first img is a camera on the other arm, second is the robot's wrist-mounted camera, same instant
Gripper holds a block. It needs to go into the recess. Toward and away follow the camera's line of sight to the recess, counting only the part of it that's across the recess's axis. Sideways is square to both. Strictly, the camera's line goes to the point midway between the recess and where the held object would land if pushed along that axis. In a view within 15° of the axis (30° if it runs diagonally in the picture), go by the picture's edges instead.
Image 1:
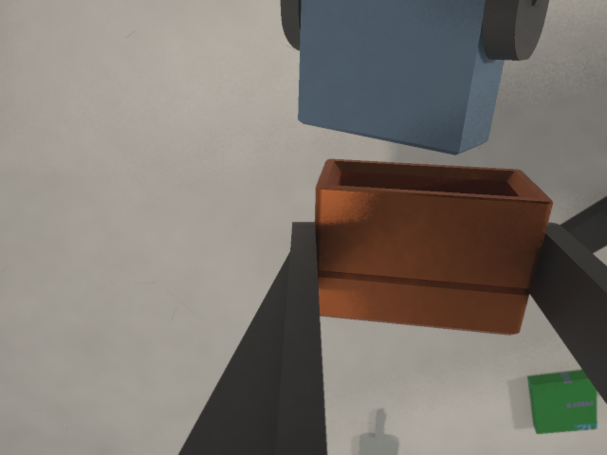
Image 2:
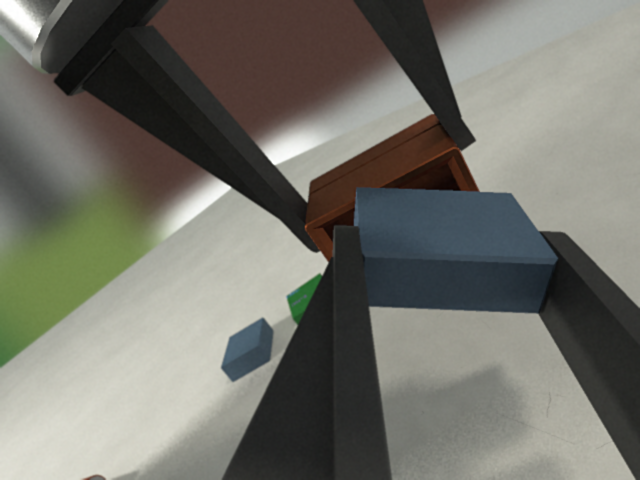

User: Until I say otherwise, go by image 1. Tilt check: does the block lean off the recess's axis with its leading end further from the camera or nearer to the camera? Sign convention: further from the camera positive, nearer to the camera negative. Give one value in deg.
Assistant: 0
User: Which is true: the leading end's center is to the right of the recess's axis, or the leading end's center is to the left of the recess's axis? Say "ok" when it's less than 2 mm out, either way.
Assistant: Left
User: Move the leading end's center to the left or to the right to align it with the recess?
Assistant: Right
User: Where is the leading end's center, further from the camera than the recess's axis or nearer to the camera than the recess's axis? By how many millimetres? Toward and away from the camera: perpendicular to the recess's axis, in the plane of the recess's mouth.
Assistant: Nearer, 3.6 mm
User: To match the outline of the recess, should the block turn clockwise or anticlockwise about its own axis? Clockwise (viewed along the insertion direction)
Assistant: Anticlockwise
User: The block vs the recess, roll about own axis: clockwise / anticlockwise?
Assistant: Clockwise
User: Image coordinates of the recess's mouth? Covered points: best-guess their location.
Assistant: [425, 177]
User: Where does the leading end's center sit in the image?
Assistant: [386, 133]
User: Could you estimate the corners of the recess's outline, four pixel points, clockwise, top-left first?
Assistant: [341, 163], [508, 173], [527, 194], [336, 182]
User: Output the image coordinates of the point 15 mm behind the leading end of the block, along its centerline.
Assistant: [394, 57]
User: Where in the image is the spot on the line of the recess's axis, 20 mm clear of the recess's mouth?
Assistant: [438, 83]
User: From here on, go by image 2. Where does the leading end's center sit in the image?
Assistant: [429, 213]
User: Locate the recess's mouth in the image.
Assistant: [395, 220]
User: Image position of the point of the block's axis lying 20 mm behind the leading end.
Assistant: [443, 256]
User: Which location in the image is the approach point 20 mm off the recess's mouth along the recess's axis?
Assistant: [404, 259]
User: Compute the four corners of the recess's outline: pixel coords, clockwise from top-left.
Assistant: [322, 231], [449, 165], [470, 209], [348, 268]
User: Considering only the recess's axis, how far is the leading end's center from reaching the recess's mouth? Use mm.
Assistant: 9.9 mm
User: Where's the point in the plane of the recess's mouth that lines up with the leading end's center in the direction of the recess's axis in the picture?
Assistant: [422, 196]
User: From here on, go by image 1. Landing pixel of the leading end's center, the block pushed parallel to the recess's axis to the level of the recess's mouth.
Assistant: [382, 178]
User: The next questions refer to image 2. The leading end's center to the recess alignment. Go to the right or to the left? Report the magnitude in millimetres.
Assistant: Left, 8.9 mm
